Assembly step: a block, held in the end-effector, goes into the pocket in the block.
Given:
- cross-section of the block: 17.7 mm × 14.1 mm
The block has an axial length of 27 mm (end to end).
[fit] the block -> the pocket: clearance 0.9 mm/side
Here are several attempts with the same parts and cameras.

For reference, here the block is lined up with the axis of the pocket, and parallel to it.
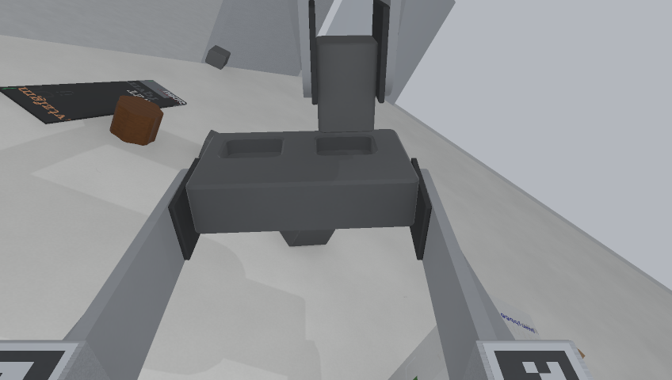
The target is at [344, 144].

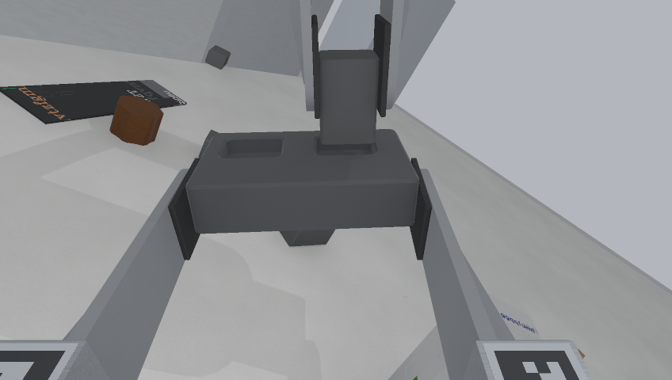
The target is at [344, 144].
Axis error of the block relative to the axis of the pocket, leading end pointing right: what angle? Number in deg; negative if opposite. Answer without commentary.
0

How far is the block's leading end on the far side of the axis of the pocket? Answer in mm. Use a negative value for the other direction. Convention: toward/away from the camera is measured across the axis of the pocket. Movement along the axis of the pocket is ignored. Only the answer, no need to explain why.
0.0

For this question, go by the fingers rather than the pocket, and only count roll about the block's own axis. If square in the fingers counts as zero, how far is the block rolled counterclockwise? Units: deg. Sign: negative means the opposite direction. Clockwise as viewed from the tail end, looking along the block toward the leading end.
0

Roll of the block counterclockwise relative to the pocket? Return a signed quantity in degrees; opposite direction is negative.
0

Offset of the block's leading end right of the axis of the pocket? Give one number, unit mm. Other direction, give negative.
+0.6

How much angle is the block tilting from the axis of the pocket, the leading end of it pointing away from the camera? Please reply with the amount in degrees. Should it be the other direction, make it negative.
0
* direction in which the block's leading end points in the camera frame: [0.00, 0.86, 0.50]

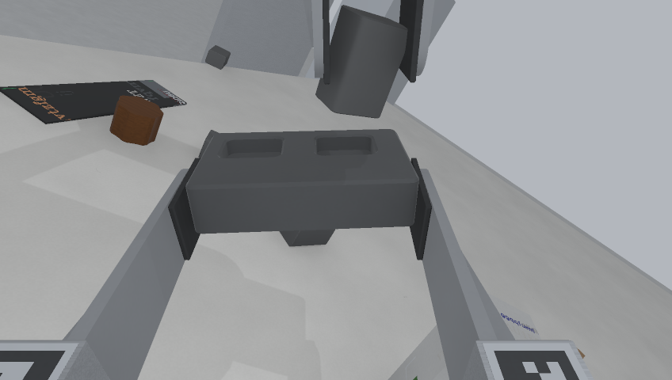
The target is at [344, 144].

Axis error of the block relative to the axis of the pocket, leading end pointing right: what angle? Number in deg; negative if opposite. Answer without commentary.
-18

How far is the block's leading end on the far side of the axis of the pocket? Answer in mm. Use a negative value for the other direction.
-5.2

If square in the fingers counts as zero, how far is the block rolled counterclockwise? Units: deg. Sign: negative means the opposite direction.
+24

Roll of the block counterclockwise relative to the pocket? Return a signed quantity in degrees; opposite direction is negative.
+24

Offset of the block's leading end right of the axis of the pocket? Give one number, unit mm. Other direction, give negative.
+0.6

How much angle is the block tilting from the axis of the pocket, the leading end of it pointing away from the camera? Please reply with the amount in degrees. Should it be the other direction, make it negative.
-1
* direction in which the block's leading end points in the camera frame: [-0.30, 0.83, 0.47]

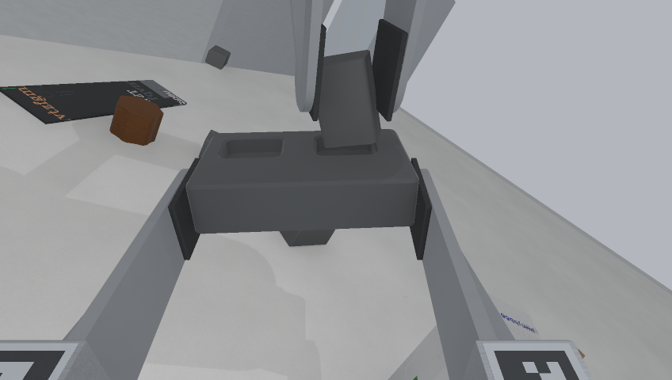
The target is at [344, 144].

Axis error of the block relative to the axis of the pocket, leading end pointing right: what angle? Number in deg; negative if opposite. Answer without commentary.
+11

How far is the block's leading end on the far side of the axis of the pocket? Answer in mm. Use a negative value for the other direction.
+0.5

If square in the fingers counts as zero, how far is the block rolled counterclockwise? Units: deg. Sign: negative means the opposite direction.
-27

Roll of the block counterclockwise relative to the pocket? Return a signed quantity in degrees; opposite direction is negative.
-15

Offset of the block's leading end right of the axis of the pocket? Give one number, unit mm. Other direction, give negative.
+2.8

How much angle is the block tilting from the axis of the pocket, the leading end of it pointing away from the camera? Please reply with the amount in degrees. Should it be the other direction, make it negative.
-2
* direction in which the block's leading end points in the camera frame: [0.19, 0.87, 0.45]

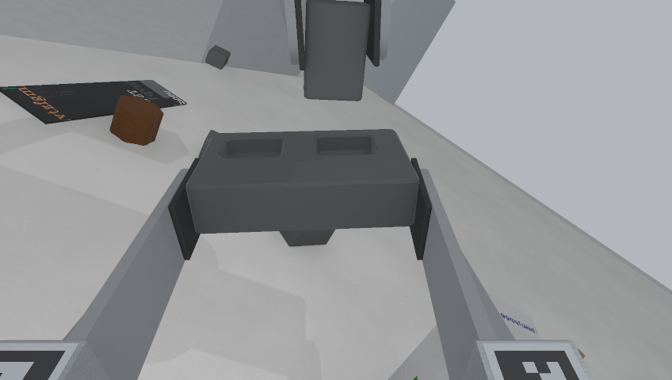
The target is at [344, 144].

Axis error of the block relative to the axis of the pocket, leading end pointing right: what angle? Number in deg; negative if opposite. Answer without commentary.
-4

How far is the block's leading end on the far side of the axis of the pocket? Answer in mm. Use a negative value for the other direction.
0.0

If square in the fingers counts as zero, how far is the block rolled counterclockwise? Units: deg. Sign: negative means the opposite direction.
0

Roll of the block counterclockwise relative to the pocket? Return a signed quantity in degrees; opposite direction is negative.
+2

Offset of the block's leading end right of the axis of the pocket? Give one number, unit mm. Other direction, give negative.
-4.3

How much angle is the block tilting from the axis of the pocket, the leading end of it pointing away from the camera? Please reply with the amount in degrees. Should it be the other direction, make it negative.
-2
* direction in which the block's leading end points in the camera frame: [-0.07, 0.88, 0.47]

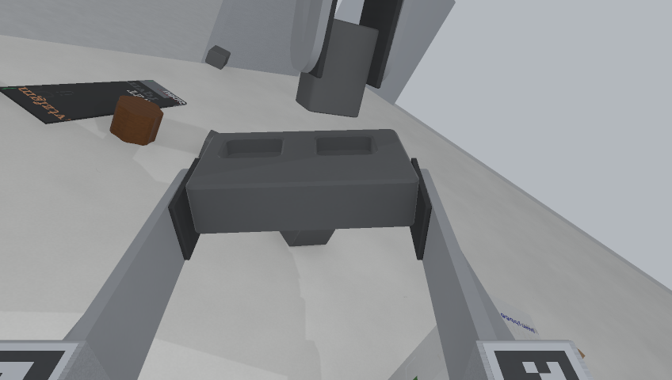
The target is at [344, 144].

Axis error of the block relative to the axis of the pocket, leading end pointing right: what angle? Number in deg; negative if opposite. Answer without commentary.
-13

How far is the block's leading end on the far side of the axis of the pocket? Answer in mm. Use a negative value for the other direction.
0.0

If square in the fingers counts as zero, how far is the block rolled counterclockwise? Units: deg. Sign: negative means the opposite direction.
0

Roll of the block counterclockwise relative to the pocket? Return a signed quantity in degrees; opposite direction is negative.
+20

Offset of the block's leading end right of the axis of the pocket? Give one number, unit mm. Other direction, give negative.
-6.1

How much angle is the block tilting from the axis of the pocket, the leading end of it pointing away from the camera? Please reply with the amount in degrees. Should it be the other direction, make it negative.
-8
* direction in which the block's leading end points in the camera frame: [-0.22, 0.91, 0.36]

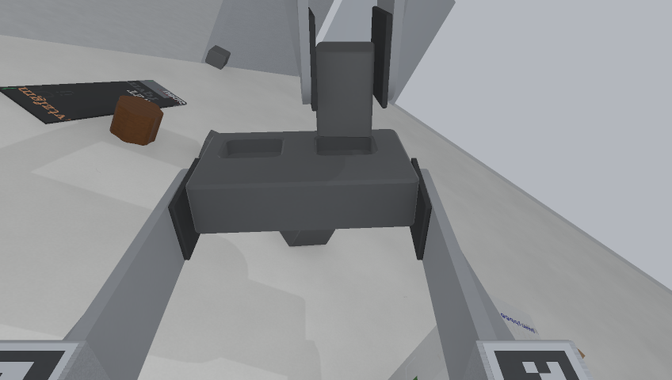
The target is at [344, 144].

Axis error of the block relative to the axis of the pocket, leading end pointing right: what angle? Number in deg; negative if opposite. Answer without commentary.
0

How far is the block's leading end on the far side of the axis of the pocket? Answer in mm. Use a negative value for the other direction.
+1.8

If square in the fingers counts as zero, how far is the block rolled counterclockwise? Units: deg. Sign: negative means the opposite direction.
-11

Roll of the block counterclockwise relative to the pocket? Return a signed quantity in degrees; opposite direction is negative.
-7

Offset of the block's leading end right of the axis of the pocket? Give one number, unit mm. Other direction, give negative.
0.0

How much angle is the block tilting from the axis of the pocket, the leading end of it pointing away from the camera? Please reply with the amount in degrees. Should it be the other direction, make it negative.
+2
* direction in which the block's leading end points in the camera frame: [0.01, 0.84, 0.53]

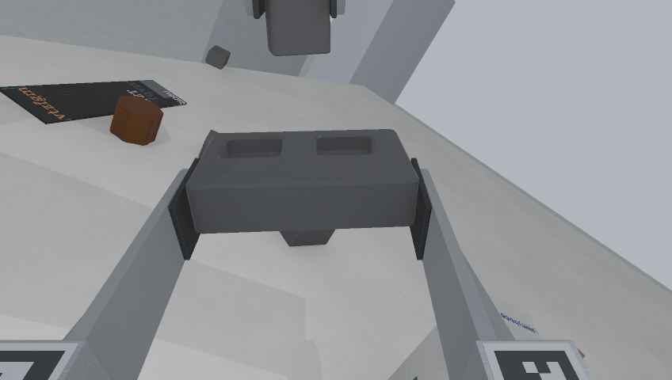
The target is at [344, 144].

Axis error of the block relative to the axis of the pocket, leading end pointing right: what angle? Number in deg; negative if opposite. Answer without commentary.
0

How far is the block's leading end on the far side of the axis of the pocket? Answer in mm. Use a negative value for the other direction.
+4.9

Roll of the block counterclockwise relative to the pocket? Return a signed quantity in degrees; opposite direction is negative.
+12

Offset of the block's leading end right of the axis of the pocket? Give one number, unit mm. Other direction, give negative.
-14.2

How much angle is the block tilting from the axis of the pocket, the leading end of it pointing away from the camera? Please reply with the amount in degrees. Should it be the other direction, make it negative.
-2
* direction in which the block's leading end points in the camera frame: [0.01, 0.88, 0.48]
